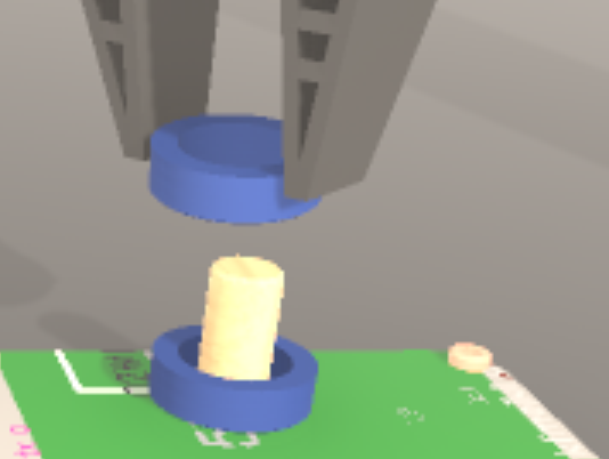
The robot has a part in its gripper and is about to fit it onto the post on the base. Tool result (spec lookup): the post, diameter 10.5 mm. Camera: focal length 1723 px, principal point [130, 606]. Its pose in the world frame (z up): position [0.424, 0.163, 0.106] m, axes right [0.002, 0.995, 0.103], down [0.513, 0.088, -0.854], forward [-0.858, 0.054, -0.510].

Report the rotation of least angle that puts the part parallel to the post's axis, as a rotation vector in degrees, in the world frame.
[-4, -4, 0]
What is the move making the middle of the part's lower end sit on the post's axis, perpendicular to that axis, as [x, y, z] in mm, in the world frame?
[3.1, 3.0, 0.0]
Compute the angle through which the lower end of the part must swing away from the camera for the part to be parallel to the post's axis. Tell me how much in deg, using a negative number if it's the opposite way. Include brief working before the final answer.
If it were straight, the part would be seen about 73° from end-on
It's seen about 68° from end-on
Its rear end leans 73 - 68 = 5° toward the camera, so its lower end points away from the camera
Final answer: -5
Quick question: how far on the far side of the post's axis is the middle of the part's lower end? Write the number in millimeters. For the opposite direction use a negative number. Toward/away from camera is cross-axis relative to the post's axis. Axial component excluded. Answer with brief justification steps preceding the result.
Lower end at [235, 190], post at [248, 267]
Gap along the axis ≈ 9.9 mm
Pushed straight on, it lands at [226, 257]
Its miss has a component of 6.5 px away from the camera
Scale that way ≈ 2.34 px/mm
Offset = 6.5 / 2.34 = 2.8 mm
Final answer: 2.8
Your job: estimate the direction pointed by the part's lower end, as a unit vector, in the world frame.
[-0.08, 0.07, -0.99]
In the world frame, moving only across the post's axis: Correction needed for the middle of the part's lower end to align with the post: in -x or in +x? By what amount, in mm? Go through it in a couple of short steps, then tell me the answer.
Move right ≈ 3.4 mm, along [0.10, 0.99, 0.00]
Move away from the camera ≈ -2.8 mm, along [-0.99, 0.10, 0.00]
x: 3.4 × 0.1 + -2.8 × -0.99 = 3.1 mm
Final answer: 3.1 mm +x
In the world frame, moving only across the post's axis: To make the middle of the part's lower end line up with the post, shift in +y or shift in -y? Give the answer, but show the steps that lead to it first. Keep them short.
Move right ≈ 3.4 mm, along [0.10, 0.99, 0.00]
Move away from the camera ≈ -2.8 mm, along [-0.99, 0.10, 0.00]
y: 3.4 × 0.99 + -2.8 × 0.1 = 3.1 mm
Final answer: +y
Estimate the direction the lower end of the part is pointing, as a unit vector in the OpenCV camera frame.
[-0.03, 0.82, 0.58]
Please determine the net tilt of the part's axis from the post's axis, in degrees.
6
